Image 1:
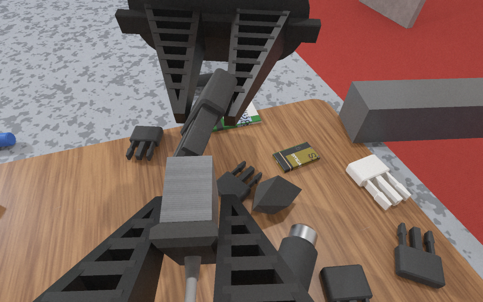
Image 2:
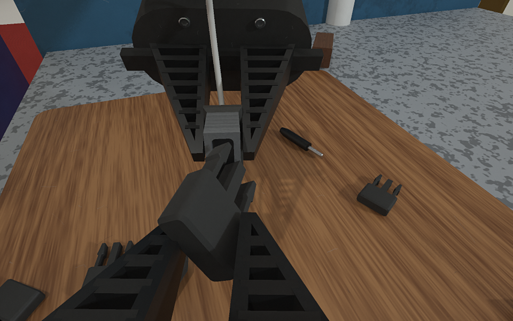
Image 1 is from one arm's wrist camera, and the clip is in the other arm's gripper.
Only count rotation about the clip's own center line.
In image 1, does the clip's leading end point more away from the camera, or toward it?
toward

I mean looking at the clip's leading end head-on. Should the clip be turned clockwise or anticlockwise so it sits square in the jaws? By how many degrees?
29° anticlockwise
